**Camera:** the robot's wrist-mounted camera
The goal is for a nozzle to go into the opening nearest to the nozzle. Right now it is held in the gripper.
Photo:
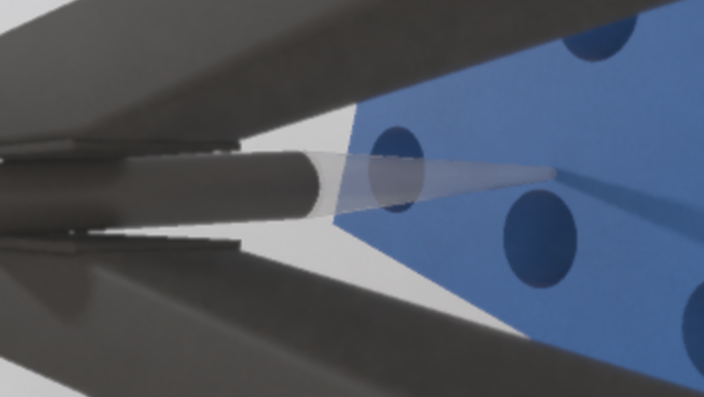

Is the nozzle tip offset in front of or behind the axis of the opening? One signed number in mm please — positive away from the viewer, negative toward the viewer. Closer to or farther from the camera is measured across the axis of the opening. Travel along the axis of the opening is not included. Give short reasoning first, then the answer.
Leading end at [552, 173], opening at [538, 238]
Gap along the axis ≈ 0.2 mm
Pushed straight in, it lands at [553, 173]
Its miss has a component of 14.8 px toward the viewer
Scale that way ≈ 6.18 px/mm
Offset = 14.8 / 6.18 = 2.4 mm
Answer: -2.4
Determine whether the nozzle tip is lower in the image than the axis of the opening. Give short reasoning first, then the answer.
Leading end at [552, 173], opening at [538, 238]
Gap along the axis ≈ 0.2 mm
Pushed straight in, it lands at [553, 173]
Its miss has a component of 65.2 px toward the top of the picture
Scale that way ≈ 8.24 px/mm
Offset = 65.2 / 8.24 = 7.9 mm
Answer: no
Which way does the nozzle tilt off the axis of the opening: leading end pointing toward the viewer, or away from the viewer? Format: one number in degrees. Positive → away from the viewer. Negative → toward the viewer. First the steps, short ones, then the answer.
If it were straight, the nozzle would be seen about 45° from end-on
It's seen about 46° from end-on
Its back end leans 46 - 45 = 1° away from the viewer, so its leading end points toward the viewer
Answer: -1
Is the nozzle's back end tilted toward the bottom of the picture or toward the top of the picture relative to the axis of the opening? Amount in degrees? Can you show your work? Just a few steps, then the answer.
Leading end at [552, 173]
50 mm back along its center line: [189, 189]
If it were straight, that would be at [193, 172]
The difference has a component of 17.3 px toward the bottom of the picture
At about 9.51 px/mm, that's 17.3 / 9.51 = 1.8 mm
Its back end leans asin(1.8 / 50) = 2° that way, so its leading end points toward the top of the picture
Answer: down, 2°
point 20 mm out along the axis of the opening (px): [408, 242]
